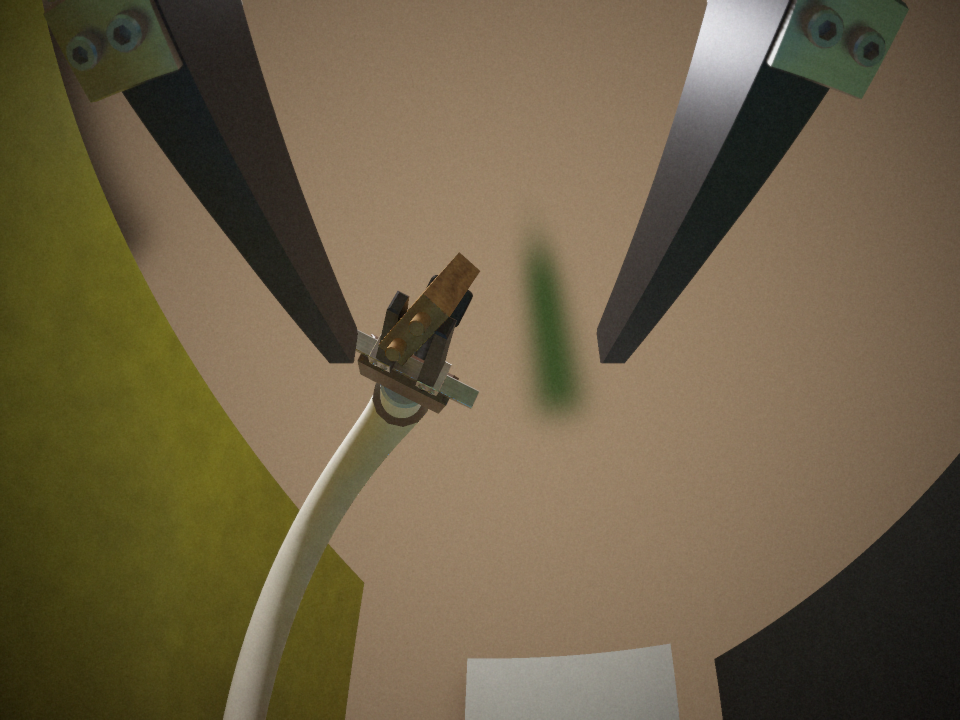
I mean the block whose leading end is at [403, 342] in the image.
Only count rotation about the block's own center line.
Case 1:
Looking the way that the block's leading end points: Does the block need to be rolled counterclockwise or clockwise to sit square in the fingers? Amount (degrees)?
Clockwise, 16°
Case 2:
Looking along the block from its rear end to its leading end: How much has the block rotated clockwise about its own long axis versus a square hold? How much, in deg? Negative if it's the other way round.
-16
